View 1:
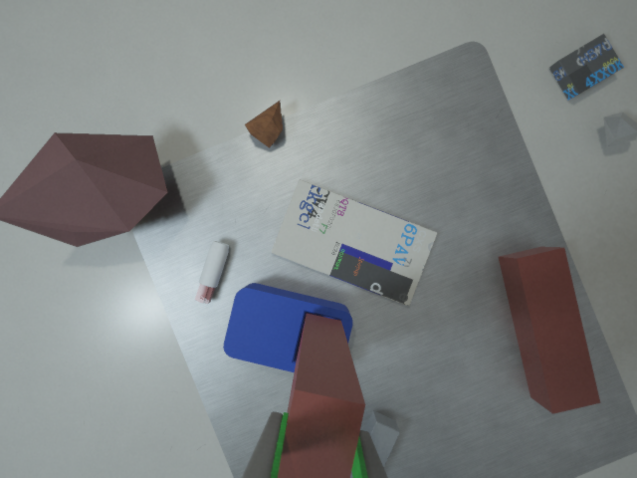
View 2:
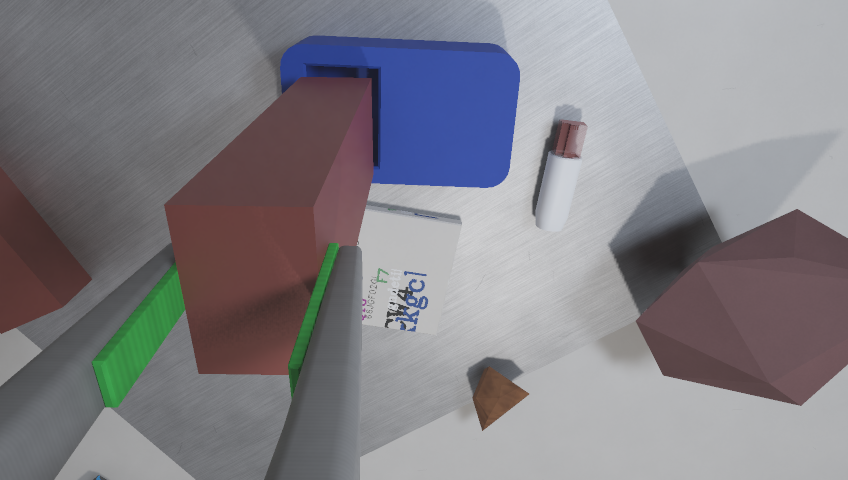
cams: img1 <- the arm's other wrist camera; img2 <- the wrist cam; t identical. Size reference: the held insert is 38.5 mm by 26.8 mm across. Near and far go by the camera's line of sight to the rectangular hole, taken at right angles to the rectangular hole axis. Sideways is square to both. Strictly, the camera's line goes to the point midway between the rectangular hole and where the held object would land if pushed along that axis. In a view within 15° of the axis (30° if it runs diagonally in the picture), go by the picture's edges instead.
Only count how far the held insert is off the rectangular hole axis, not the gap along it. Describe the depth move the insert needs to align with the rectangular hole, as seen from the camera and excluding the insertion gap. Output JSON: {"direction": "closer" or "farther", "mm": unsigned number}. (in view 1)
{"direction": "farther", "mm": 1.4}

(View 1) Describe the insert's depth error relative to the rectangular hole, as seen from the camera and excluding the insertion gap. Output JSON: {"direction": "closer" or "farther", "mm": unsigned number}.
{"direction": "closer", "mm": 1.4}

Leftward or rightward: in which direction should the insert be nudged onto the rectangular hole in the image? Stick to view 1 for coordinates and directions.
Leftward

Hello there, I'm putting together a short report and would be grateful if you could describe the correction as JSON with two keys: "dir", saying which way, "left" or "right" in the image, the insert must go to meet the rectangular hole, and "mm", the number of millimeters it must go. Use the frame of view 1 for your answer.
{"dir": "left", "mm": 1.2}
